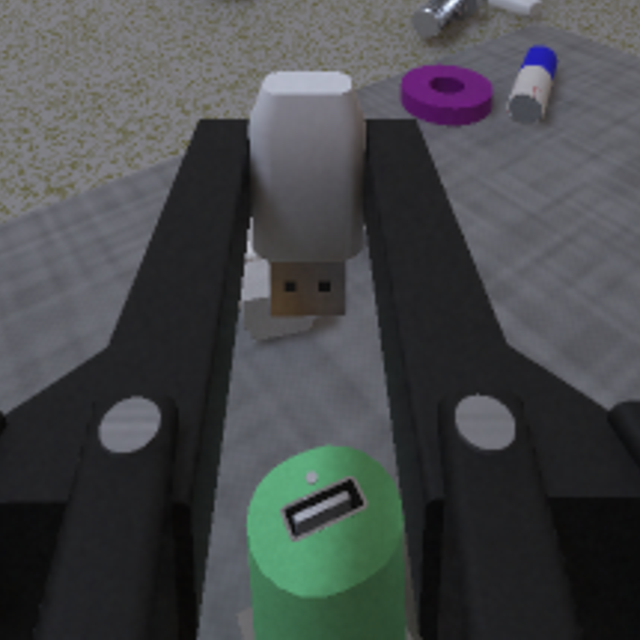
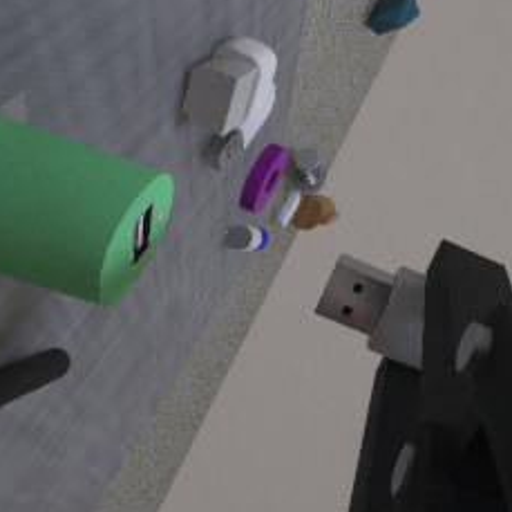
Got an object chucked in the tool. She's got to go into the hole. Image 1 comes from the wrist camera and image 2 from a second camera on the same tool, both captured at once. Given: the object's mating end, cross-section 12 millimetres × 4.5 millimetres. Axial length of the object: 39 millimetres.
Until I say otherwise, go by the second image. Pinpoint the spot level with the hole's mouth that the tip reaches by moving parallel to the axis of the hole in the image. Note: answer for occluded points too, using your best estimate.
(152, 223)

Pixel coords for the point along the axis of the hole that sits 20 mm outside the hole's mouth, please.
(250, 271)

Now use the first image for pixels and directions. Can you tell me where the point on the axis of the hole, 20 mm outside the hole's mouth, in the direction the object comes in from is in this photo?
(318, 401)

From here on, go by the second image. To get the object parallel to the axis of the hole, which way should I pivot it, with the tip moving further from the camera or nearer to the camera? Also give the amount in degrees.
Nearer, 2°

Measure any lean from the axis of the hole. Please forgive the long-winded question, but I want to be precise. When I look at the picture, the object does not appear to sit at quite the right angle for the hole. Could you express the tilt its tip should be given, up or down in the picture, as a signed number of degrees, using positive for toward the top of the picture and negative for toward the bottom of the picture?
-4°

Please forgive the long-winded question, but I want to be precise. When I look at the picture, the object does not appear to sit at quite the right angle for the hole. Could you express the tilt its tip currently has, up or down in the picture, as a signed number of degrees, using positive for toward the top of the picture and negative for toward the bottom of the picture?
+4°

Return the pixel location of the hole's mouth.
(142, 236)

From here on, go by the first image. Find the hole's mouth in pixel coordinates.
(324, 507)

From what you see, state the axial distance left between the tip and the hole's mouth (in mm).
34.3 mm

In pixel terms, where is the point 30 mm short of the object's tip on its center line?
(307, 136)

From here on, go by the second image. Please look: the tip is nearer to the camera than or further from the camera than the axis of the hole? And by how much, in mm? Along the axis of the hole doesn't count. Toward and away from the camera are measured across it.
Further, 2.1 mm

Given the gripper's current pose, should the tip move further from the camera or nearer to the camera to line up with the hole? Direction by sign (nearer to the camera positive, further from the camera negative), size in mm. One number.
2.1

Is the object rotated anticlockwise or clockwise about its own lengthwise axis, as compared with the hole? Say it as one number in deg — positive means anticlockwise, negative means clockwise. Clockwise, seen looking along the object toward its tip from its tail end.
-22

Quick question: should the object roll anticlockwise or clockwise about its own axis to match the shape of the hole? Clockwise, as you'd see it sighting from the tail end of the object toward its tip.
Anticlockwise

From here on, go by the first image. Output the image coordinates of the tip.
(307, 306)

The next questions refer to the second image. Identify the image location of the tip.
(327, 282)

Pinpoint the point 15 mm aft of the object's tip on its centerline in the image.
(397, 311)

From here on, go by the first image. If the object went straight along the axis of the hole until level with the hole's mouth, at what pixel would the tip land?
(317, 488)
